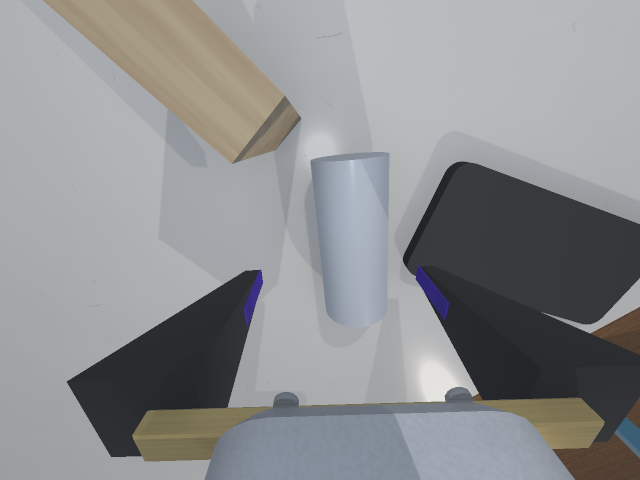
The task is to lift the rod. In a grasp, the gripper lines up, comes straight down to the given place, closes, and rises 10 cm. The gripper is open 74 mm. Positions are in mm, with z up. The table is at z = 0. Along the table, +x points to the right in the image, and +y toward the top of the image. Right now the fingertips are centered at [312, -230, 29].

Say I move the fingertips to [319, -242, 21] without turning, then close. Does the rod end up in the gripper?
Yes.

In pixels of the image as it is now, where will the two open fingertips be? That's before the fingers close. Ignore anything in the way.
[282, 287] and [422, 284]
